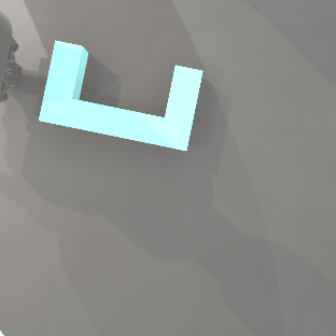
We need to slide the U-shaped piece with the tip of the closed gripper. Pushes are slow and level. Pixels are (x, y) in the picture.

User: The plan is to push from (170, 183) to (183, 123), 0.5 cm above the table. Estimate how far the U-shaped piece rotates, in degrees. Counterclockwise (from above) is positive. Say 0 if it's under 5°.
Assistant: 27
